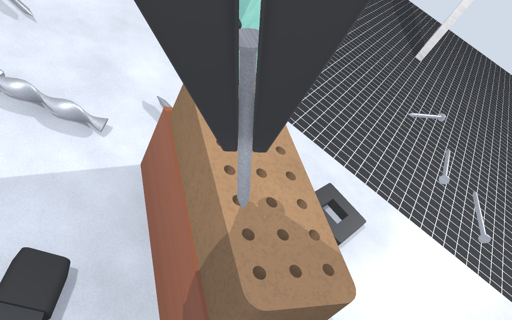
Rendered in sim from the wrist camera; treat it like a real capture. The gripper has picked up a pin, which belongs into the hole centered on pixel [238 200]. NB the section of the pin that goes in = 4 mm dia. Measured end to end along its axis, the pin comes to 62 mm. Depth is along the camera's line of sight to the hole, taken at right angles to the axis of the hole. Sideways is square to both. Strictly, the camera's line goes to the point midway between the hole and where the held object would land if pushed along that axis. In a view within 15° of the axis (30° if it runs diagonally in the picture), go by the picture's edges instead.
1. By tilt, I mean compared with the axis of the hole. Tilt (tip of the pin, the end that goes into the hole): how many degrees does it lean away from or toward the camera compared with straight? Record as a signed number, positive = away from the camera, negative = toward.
11°

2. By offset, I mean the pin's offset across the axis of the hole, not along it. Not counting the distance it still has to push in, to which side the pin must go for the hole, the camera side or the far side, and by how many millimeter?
To the far side, 7.0 mm.

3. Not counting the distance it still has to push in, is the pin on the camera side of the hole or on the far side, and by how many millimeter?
On the camera side, 7.0 mm.

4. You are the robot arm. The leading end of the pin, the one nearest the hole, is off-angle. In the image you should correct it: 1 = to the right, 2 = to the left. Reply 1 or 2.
2
